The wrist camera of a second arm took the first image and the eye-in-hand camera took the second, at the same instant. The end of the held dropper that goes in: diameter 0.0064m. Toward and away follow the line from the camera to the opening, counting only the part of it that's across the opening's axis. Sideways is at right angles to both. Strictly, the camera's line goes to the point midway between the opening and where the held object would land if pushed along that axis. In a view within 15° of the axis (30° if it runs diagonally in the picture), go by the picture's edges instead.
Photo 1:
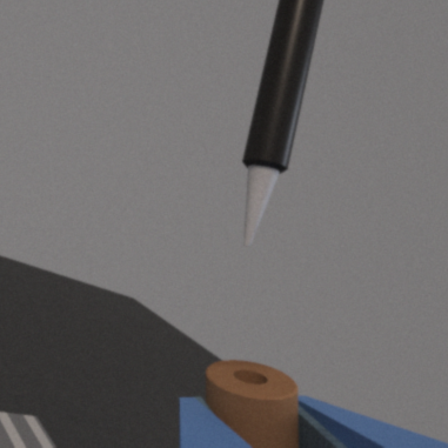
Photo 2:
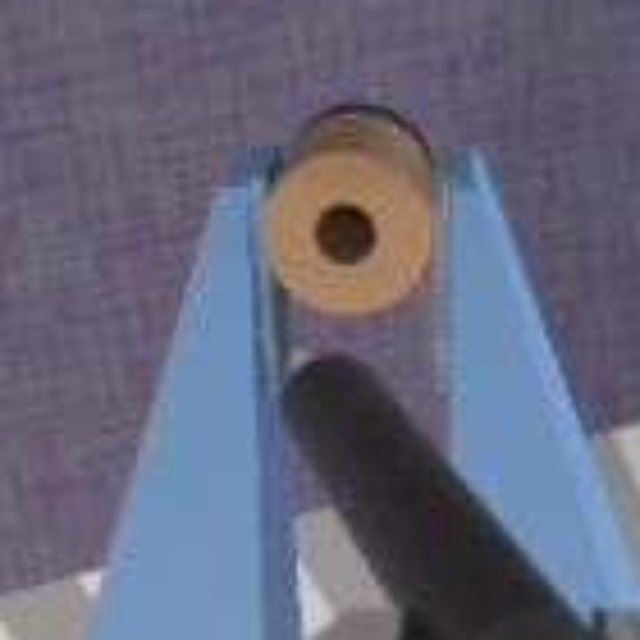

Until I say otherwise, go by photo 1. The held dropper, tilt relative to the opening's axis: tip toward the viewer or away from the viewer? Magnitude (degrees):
13° toward
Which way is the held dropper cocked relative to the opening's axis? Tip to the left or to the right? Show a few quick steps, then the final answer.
Tip at (246, 246)
50 mm back along its center line: (292, 36)
If it were straight, that would be at (246, 19)
The difference has a component of 48.9 px to the right
At about 5.0 px/mm, that's 48.9 / 5.0 = 9.8 mm
Its rear end leans asin(9.8 / 50) = 11° that way, so its tip points to the left
Answer: Left
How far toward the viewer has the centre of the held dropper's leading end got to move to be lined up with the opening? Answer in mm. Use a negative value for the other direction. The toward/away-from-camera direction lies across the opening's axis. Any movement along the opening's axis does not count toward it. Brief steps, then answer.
Photo 1: tip at (246, 246), opening at (250, 376)
Photo 2: tip at (297, 354), opening at (345, 234)
Let g be the gap along the axis, d the offset away from photo 1's camera, and s the offset to the right in photo 1
s ≈ -0.7 mm
In photo 1 it looks 26.3 mm out along the axis: 0.92 g + 0.38 d = 26.3
In photo 2 it looks 12.5 mm out along the axis: 0.29 g - 0.94 d + 0.18 s = 12.5
Solving: g = 30.3 mm, d = -4.1 mm
Answer: -4.1
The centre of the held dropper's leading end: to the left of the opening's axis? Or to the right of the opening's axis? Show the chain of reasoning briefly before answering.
Tip at (246, 246), opening at (250, 376)
Gap along the axis ≈ 30.2 mm
Pushed straight in, it lands at (246, 383)
Its miss has a component of 3.5 px to the left
Scale that way ≈ 5.04 px/mm
Offset = 3.5 / 5.04 = 0.7 mm
Answer: Left
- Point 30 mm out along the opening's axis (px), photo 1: (250, 244)
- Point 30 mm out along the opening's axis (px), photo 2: (321, 322)
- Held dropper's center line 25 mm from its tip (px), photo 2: (347, 424)
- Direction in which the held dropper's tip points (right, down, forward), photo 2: [-0.27, -0.35, 0.89]
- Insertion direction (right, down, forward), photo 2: [0.00, -0.46, 0.89]
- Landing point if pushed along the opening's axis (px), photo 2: (324, 262)
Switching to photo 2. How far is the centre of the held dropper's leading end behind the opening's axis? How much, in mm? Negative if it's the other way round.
+3.8
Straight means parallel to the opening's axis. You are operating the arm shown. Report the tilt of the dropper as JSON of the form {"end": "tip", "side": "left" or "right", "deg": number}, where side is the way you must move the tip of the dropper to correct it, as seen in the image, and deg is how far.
{"end": "tip", "side": "right", "deg": 13}
